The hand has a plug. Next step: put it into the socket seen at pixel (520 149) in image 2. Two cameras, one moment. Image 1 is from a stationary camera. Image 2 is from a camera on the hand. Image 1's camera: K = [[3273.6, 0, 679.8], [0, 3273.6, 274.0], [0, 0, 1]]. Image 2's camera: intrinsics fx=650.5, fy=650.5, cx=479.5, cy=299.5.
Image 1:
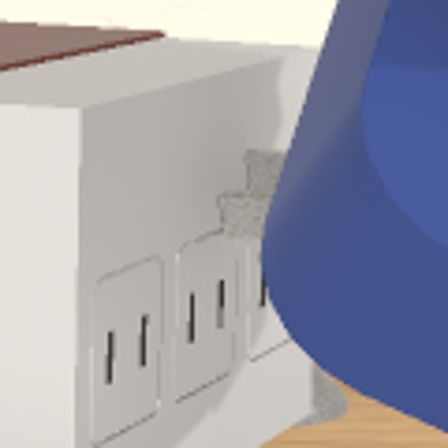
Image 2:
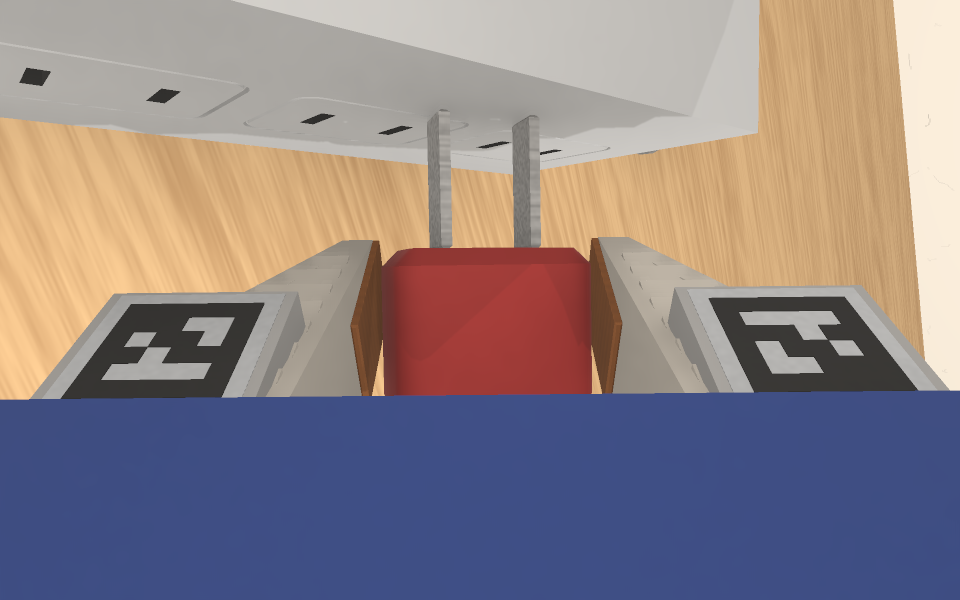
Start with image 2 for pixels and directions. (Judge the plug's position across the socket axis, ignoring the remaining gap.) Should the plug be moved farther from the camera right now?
Yes
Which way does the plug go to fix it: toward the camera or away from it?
Away from the camera, 26 mm.
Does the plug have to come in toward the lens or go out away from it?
out
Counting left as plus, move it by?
-6 mm
